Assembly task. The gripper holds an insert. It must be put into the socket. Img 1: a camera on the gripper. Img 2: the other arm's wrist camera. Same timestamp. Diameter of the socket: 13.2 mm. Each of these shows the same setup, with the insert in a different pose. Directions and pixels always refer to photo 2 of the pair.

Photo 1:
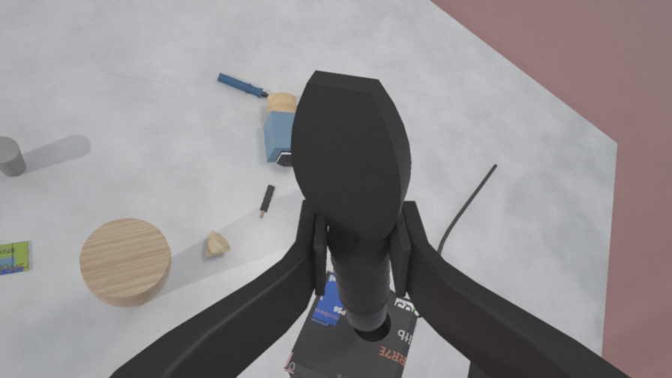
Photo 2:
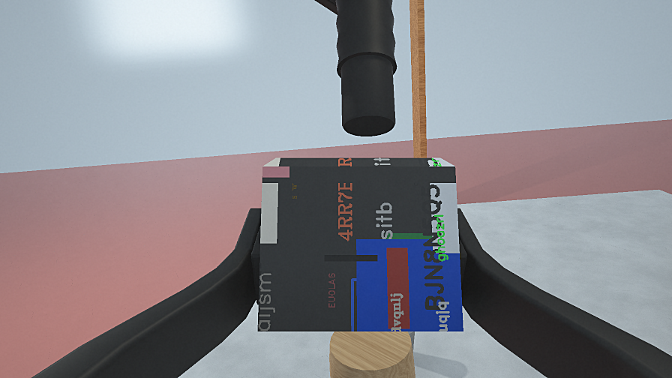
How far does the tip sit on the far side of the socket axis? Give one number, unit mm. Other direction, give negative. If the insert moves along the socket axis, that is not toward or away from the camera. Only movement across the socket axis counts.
2.0

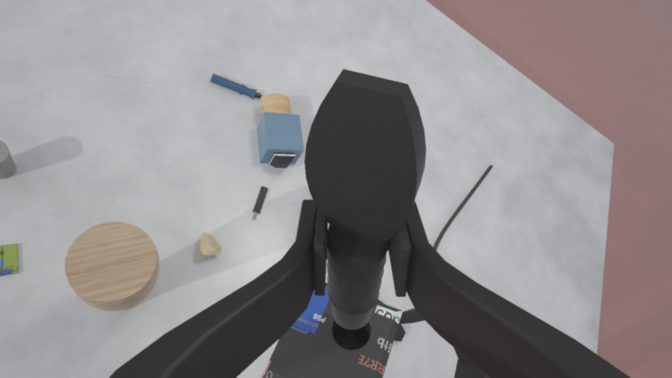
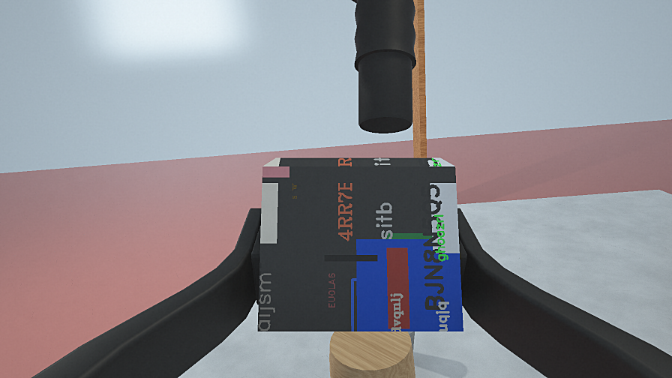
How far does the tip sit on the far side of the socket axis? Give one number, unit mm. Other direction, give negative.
1.4

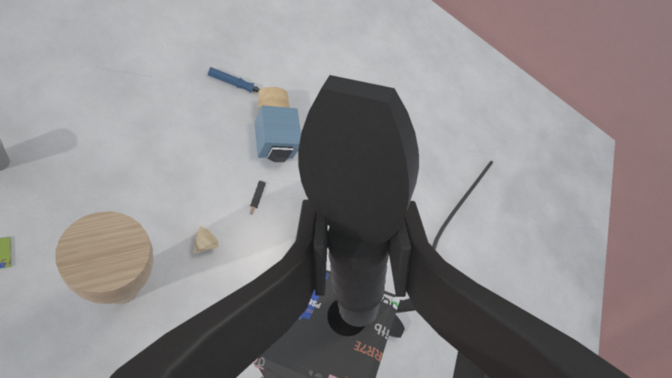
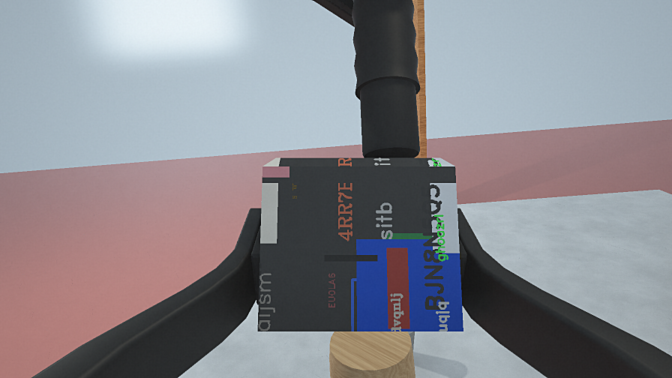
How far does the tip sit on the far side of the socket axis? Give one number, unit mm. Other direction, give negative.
-2.4

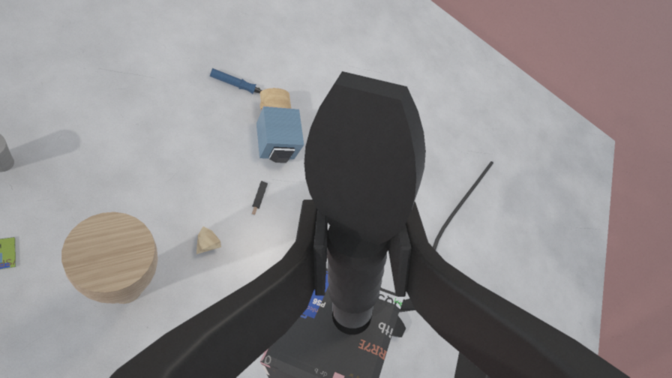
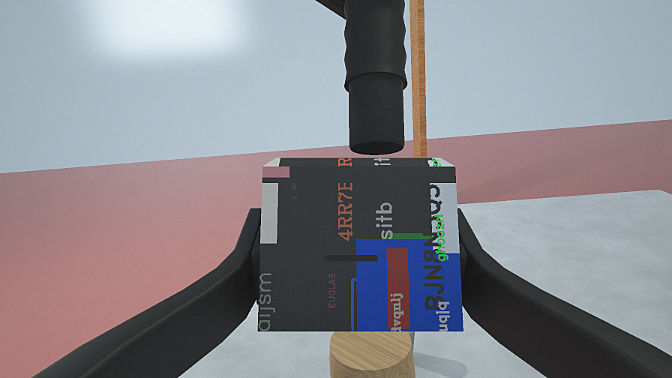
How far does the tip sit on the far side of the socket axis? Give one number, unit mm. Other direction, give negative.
0.0
